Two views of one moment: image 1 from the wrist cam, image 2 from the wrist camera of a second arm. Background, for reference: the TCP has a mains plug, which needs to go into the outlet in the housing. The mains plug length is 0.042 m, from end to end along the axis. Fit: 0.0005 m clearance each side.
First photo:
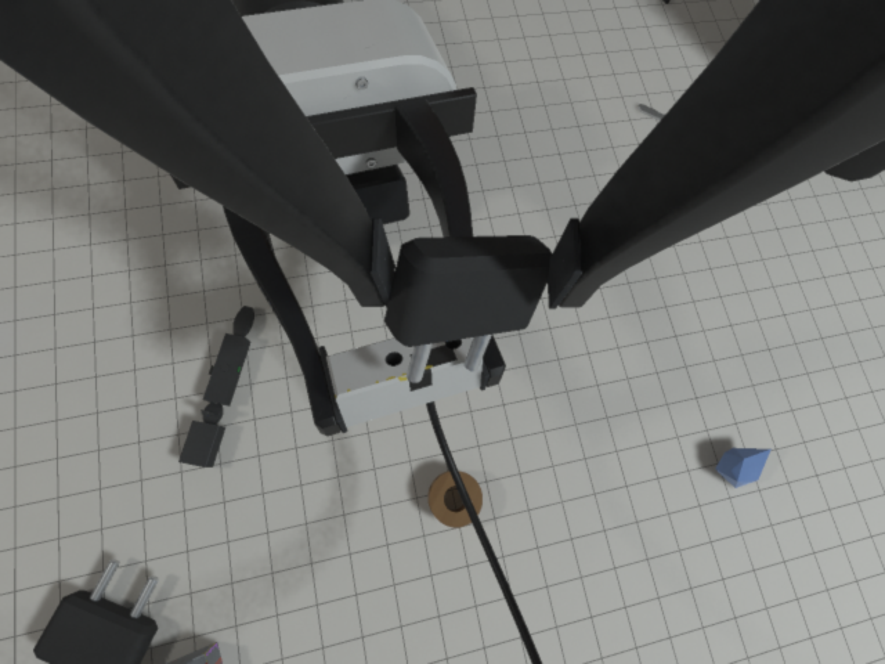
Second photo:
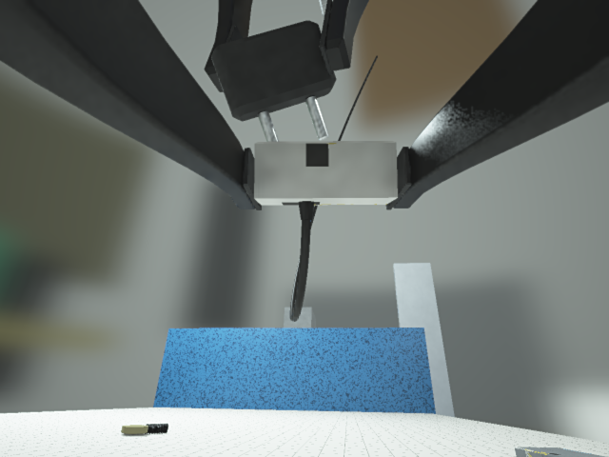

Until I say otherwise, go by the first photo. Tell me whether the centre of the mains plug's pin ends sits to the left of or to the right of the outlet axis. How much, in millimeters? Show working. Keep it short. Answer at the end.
Tip at (442, 372), outlet at (424, 350)
Gap along the axis ≈ 4.4 mm
Pushed straight in, it lands at (443, 380)
Its miss has a component of 17.4 px to the right
Scale that way ≈ 3.35 px/mm
Offset = 17.4 / 3.35 = 5.2 mm
Final answer: 5.2 mm right
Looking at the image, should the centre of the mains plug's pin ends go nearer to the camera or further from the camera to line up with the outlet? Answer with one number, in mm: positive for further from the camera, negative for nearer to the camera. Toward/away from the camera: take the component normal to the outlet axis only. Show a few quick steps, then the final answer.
The first photo: tip at (442, 372), outlet at (424, 350)
The second photo: tip at (301, 146), outlet at (306, 148)
Let g be the gap along the axis, d the offset away from the first photo's camera, and s the offset to the right in the first photo
s ≈ 5.2 mm
In the first photo it looks -6.7 mm out along the axis: 0.57 g + 0.82 d - 0.02 s = -6.7
In the second photo it looks 0.7 mm out along the axis: 0.96 g + 0.28 d - 0.08 s = 0.7
Solving: g = 4.4 mm, d = -11.1 mm
Final answer: 11.1
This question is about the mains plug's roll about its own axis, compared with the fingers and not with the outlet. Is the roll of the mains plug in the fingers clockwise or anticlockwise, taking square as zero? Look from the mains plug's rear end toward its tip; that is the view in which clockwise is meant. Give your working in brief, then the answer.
Across its tip, its midline runs from (406, 379) to (476, 366)
Square in the fingers, that would run from (403, 364) to (481, 380)
So it's rolled about 29° anticlockwise
Final answer: Anticlockwise
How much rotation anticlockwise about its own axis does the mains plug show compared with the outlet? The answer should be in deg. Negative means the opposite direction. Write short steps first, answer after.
Across its tip, its midline runs from (406, 379) to (476, 366)
Matched to the outlet, that would run from (404, 375) to (478, 370)
So it's rolled about 8° anticlockwise
Final answer: 8
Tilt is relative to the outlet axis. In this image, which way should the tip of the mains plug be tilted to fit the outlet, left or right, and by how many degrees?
Right, 16 degrees
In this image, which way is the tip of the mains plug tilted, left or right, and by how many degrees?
Left, 16 degrees
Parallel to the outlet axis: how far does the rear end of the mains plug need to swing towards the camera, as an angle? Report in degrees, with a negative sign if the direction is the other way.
14
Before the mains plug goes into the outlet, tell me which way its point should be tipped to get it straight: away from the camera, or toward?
Away
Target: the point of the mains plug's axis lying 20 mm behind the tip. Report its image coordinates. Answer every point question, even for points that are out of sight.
(461, 317)
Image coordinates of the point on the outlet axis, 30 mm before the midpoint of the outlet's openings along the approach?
(418, 283)
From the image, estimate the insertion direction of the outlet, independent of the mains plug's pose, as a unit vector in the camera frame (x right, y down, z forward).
[0.00, 0.61, 0.79]
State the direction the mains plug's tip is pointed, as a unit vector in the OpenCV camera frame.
[-0.25, 0.77, 0.58]
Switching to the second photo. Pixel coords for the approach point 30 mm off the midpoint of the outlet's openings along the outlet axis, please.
(305, 64)
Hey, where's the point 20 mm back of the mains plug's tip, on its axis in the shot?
(283, 95)
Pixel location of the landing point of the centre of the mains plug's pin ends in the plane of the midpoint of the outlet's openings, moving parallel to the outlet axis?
(301, 158)
